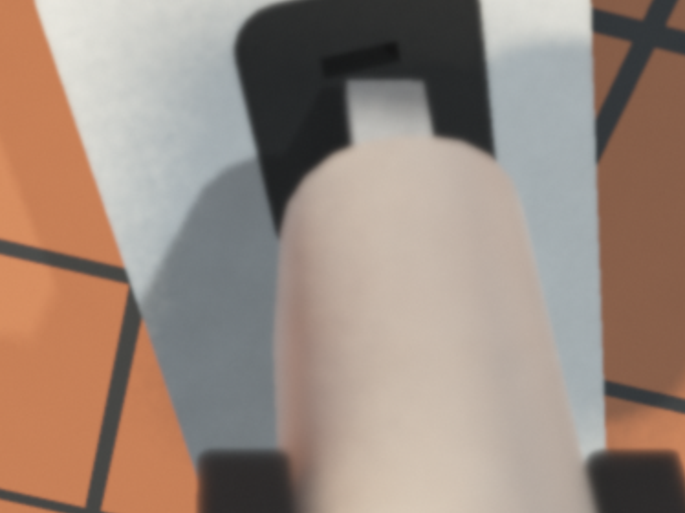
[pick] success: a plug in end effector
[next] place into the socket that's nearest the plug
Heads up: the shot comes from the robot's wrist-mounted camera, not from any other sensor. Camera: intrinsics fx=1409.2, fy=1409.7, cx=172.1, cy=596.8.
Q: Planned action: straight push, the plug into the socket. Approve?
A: No. Roll the plug 14.4° anticlockwise, as seen from its back end. Then slide it straight in.
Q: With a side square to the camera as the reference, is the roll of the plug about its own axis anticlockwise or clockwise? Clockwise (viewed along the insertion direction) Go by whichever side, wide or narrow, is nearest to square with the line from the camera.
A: Clockwise
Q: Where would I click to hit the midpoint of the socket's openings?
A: [370, 124]
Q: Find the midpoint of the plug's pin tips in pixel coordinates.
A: [375, 153]
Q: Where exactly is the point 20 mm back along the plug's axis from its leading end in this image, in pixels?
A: [393, 295]
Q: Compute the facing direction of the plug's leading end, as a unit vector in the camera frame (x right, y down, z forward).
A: [0.02, -0.76, 0.65]
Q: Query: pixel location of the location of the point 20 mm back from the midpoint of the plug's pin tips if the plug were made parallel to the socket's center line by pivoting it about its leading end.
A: [397, 294]
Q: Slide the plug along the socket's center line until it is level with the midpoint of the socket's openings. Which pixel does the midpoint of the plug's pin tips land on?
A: [370, 124]
